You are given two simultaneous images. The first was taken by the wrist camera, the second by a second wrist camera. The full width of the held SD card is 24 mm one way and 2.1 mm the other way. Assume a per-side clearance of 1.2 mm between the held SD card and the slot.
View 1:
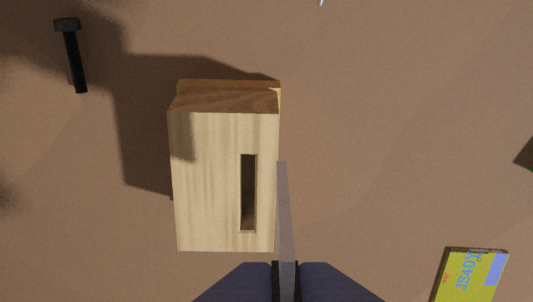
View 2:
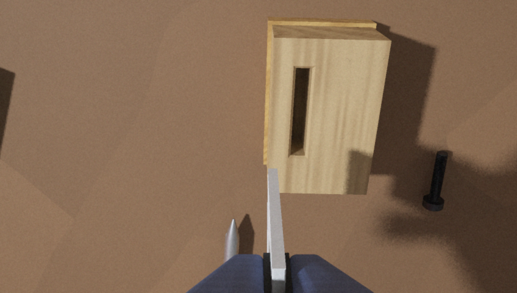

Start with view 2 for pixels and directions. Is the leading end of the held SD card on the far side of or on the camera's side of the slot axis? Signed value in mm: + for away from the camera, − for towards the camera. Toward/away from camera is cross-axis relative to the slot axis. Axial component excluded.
12

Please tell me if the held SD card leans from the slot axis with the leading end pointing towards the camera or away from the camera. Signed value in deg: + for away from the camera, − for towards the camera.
0
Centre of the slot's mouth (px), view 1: (247, 195)
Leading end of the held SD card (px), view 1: (280, 208)
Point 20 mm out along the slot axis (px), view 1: (244, 236)
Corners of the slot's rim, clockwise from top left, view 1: (239, 155), (255, 155), (254, 231), (239, 231)
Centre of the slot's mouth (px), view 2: (301, 114)
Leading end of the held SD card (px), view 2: (271, 213)
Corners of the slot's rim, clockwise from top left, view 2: (296, 68), (312, 68), (305, 156), (290, 156)
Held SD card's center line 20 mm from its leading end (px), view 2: (274, 274)
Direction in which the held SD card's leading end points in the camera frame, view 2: [0.00, -0.43, 0.90]
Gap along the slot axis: 28 mm
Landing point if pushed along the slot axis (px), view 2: (269, 158)
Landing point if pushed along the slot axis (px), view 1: (276, 153)

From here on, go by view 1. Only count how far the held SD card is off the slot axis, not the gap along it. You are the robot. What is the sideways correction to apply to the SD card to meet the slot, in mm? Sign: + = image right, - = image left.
-8 mm

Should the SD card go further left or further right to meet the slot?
left

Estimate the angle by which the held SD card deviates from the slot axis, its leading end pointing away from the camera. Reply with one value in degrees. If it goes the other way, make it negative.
0
